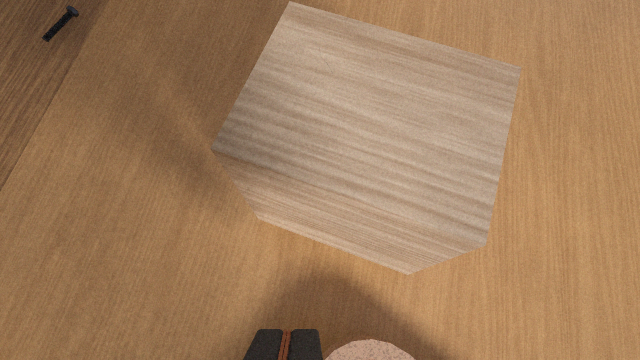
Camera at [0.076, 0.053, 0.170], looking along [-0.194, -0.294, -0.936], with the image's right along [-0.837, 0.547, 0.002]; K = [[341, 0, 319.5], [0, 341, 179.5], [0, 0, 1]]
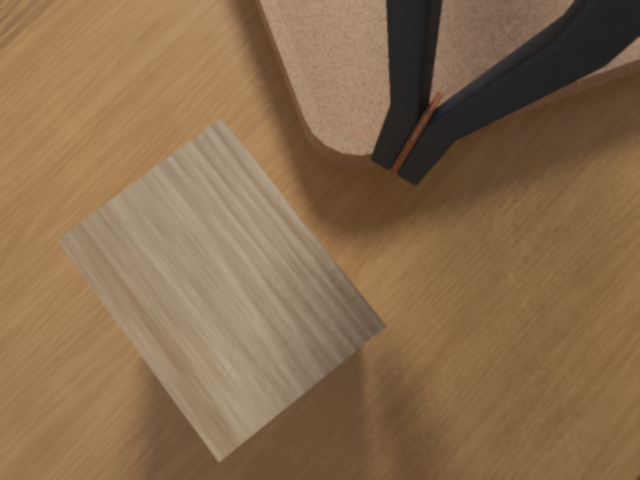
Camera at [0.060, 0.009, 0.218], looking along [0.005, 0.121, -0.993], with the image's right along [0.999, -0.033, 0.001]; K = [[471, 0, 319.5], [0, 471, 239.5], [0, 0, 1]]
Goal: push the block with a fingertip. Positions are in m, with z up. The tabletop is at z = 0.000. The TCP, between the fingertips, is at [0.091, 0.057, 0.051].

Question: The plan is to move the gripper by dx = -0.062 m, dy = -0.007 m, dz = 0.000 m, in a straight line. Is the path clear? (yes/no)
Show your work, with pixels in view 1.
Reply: Path of the gripper's tip: [287, 347] to [427, 224]
Height above the table: 0.051 m to 0.051 m
After 0.042 m, a finger hits the block at [410, 246].
Answer: no
